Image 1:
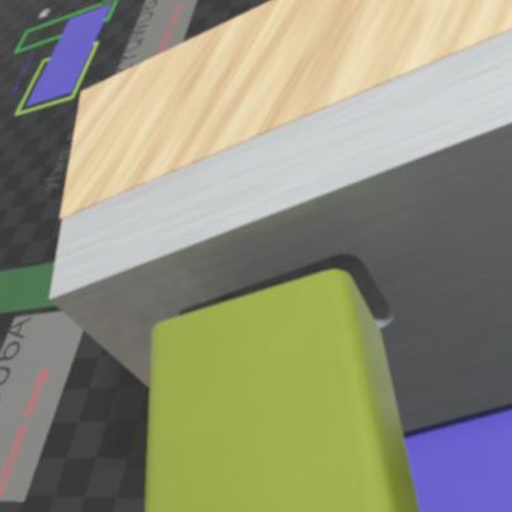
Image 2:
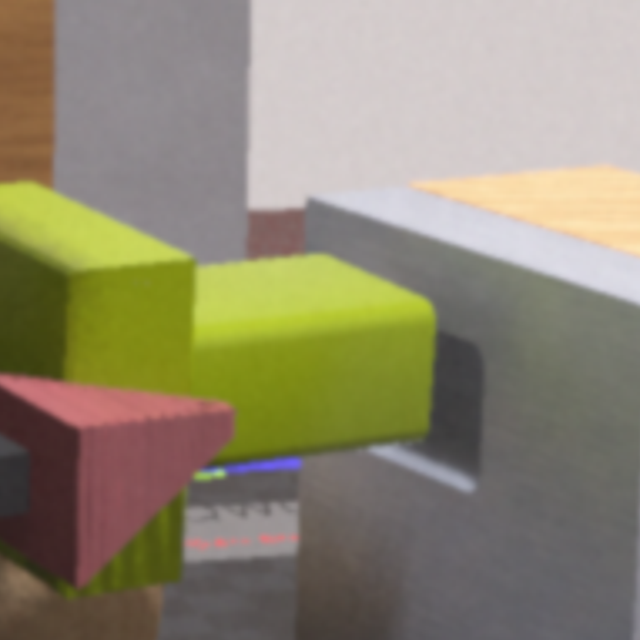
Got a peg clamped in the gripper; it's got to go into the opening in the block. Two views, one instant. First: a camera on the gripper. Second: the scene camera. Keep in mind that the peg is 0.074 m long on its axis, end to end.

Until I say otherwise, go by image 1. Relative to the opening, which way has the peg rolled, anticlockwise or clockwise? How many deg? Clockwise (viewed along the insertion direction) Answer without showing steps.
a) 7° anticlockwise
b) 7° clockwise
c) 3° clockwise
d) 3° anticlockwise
c

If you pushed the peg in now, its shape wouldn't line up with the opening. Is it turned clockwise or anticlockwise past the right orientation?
It's turned clockwise past it.

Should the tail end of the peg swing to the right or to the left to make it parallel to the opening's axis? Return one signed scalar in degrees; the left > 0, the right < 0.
0

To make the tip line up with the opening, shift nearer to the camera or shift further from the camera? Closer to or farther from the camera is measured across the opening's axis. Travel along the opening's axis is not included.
further

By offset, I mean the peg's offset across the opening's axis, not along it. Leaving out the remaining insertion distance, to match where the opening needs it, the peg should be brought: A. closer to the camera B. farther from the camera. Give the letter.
B

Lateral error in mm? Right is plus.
-3.9 mm

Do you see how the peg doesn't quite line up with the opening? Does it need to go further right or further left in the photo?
It needs to go further right.

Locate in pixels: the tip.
[267, 334]

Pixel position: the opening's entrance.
[286, 318]

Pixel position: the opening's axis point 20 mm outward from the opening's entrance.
[295, 404]

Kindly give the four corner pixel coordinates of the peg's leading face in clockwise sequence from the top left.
[144, 326], [345, 264], [385, 341], [204, 392]

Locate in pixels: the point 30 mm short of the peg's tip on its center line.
[281, 489]

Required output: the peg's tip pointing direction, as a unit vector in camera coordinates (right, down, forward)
[-0.03, -0.70, 0.71]

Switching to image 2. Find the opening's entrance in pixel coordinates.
[417, 397]

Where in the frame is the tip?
[369, 346]

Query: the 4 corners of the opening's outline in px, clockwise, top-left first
[357, 301], [485, 346], [479, 496], [353, 444]

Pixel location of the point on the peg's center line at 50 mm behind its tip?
[117, 376]

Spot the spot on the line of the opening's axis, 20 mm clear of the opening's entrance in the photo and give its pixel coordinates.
[321, 409]

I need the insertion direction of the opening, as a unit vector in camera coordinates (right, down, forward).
[0.84, -0.14, 0.53]

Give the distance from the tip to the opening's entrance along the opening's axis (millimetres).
10.2 mm

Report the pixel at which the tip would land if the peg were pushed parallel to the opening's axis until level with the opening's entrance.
[418, 340]

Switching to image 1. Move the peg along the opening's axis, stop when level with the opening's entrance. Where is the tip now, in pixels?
[264, 291]

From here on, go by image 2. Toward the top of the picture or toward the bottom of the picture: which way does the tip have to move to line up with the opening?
down

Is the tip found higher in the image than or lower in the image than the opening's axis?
higher

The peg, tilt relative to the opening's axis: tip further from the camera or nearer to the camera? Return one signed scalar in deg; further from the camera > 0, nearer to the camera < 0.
0

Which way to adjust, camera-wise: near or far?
Far.
